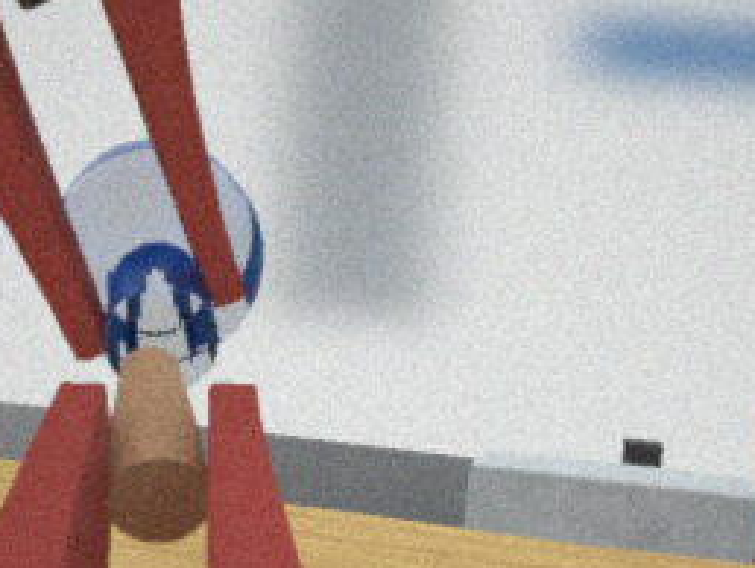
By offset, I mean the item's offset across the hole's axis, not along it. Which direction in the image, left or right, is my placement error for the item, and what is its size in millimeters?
Left, 2 mm
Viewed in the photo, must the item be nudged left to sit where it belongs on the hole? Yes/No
No
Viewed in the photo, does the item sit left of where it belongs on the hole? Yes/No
Yes
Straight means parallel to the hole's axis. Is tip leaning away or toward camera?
toward
